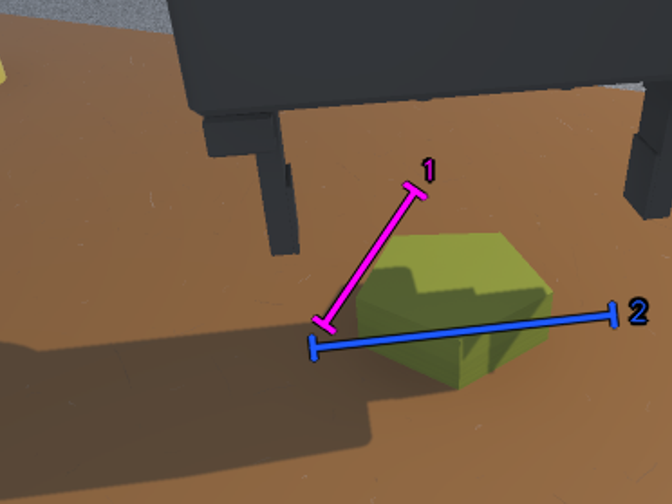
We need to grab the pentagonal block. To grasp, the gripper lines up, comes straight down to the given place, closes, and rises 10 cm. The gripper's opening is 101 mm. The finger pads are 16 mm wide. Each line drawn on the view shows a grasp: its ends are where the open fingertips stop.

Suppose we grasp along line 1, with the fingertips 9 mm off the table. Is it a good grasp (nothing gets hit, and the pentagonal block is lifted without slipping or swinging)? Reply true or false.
false
